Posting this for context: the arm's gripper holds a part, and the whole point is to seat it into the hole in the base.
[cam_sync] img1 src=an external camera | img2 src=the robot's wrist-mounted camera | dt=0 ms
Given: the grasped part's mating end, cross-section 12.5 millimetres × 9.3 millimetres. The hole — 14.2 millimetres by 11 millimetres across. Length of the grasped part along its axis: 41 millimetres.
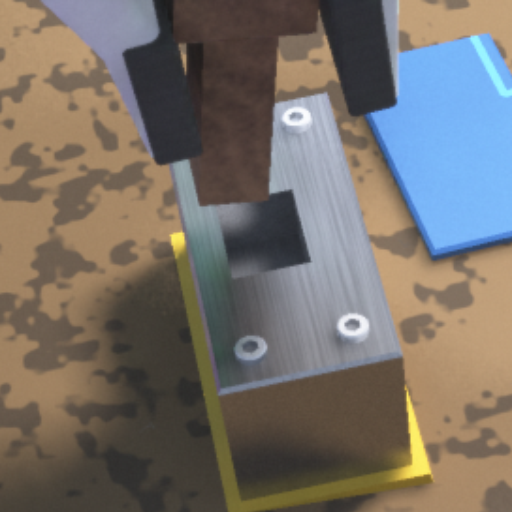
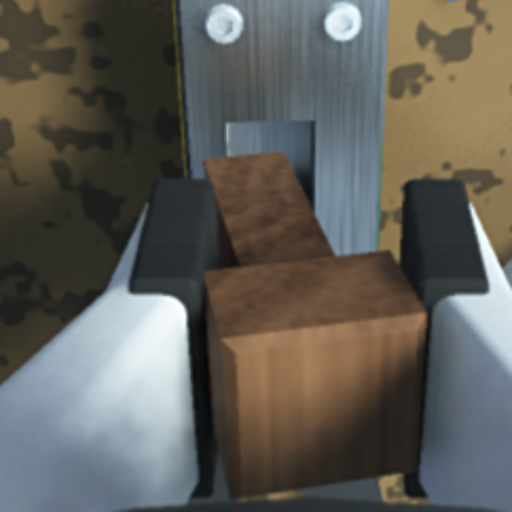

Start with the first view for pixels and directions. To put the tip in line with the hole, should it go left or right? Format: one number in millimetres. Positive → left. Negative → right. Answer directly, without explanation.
-3.4
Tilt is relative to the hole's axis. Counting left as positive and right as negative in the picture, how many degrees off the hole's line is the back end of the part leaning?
-9°
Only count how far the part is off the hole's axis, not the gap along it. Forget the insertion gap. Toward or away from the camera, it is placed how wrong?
Too far away from the camera
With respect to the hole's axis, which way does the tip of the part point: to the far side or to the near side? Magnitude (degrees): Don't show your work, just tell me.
near side, 2°
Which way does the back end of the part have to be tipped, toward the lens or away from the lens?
Toward the lens
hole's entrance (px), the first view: (262, 233)
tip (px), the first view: (226, 171)
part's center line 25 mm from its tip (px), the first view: (232, 20)
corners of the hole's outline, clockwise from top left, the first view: (215, 205), (292, 189), (311, 262), (232, 278)
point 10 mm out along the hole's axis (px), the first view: (254, 182)
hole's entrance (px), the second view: (272, 173)
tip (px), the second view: (245, 204)
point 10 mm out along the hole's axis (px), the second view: (274, 212)
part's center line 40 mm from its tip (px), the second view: (324, 408)
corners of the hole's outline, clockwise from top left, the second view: (225, 122), (315, 120), (315, 221), (230, 223)
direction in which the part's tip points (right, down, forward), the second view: [-0.22, -0.52, 0.83]
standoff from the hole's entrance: 11.2 mm
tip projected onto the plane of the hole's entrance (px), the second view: (244, 161)
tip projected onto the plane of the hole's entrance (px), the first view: (236, 229)
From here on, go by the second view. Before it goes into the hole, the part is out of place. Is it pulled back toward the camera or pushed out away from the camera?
Pulled back
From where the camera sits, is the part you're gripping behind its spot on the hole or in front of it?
In front
